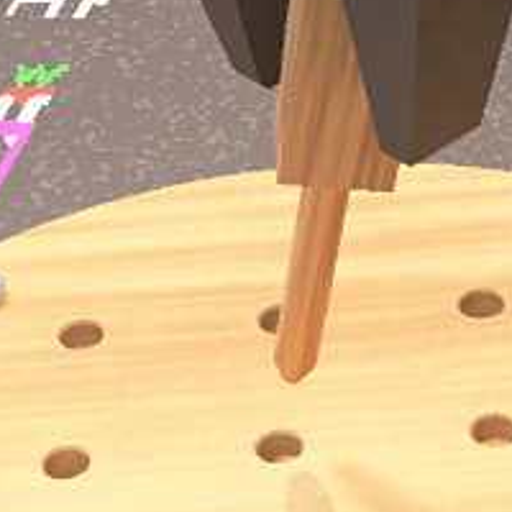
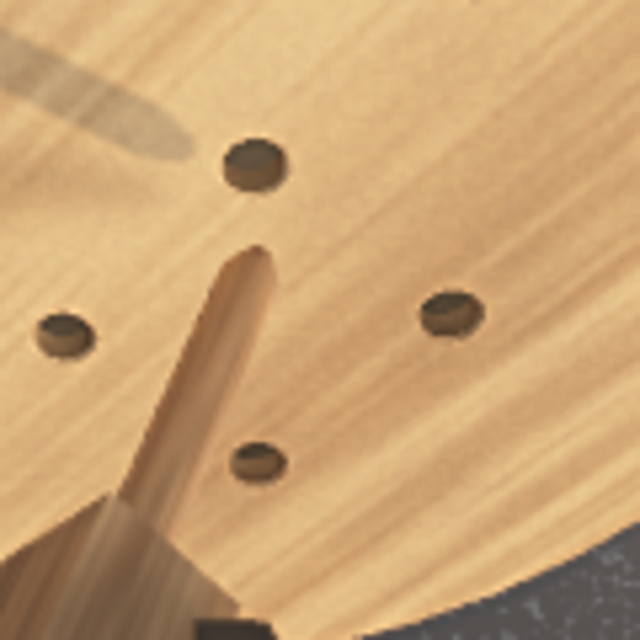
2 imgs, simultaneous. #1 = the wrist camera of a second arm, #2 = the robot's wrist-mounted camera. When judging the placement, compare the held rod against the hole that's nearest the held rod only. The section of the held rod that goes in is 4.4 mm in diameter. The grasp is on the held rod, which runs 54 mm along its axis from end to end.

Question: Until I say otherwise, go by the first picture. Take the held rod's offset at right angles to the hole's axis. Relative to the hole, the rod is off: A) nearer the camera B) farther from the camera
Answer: B
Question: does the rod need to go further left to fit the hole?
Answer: yes
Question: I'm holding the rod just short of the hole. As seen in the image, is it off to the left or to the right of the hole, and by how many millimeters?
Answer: To the right, 2 mm
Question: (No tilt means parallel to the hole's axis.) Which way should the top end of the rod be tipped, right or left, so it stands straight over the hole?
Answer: It should be tipped left.
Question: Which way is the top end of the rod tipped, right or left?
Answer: It's tipped right.
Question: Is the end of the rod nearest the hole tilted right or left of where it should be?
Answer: left
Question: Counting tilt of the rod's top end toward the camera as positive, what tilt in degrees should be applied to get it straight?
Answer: -16°
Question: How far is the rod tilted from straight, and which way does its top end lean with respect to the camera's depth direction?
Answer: 16 degrees, top end toward the camera
